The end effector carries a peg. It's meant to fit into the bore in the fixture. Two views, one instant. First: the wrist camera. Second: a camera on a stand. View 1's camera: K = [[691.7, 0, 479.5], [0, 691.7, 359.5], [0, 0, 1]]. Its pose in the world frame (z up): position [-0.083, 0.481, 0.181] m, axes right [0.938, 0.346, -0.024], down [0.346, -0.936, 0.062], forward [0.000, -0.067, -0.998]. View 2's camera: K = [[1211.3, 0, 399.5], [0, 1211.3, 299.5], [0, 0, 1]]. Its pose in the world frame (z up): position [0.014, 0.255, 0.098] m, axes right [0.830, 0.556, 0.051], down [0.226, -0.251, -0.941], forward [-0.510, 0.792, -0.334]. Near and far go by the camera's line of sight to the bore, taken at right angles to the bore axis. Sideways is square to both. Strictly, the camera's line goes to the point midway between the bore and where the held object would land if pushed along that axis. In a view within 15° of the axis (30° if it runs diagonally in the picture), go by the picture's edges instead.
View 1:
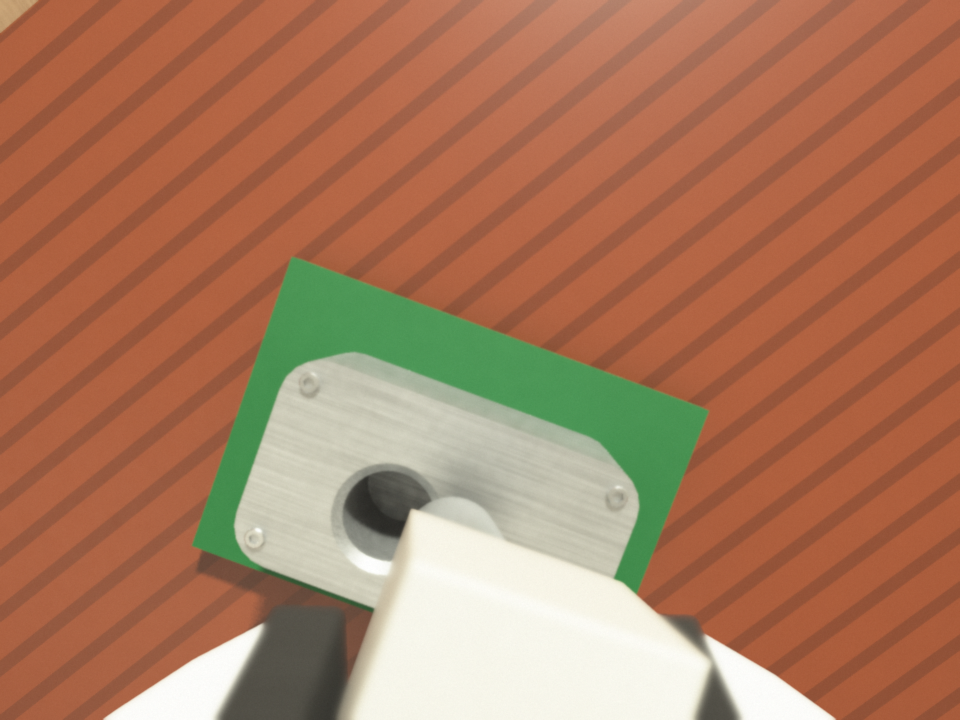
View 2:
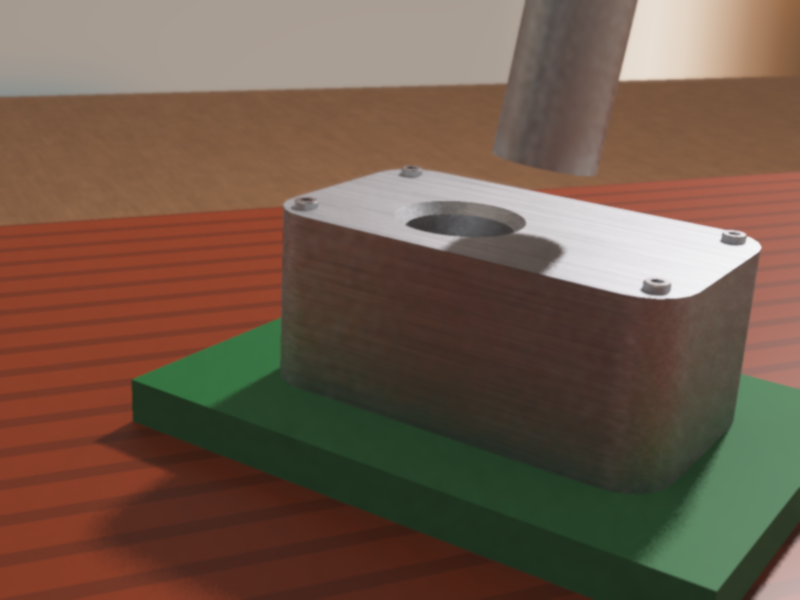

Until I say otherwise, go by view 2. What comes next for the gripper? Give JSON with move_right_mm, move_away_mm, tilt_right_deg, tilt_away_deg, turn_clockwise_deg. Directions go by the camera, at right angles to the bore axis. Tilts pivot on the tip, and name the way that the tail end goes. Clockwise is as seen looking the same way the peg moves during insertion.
{"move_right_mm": -13.7, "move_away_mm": 3.3, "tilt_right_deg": -8, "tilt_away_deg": -5, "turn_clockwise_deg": 0}
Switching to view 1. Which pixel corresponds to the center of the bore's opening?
(386, 519)
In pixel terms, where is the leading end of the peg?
(451, 545)
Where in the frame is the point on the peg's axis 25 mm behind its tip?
(460, 580)
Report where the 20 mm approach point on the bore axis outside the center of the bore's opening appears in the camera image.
(369, 552)
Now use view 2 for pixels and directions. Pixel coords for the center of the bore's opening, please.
(460, 218)
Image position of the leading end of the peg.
(544, 163)
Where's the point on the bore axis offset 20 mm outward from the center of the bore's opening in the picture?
(468, 105)
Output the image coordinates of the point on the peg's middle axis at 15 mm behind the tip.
(564, 75)
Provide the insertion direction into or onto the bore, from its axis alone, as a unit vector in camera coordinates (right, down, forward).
[-0.05, 0.94, 0.33]
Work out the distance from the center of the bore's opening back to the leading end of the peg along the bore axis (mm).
12 mm
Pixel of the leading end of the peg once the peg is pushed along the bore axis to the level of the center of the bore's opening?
(538, 229)
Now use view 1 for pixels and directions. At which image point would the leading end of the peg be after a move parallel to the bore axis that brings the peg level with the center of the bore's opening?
(455, 526)
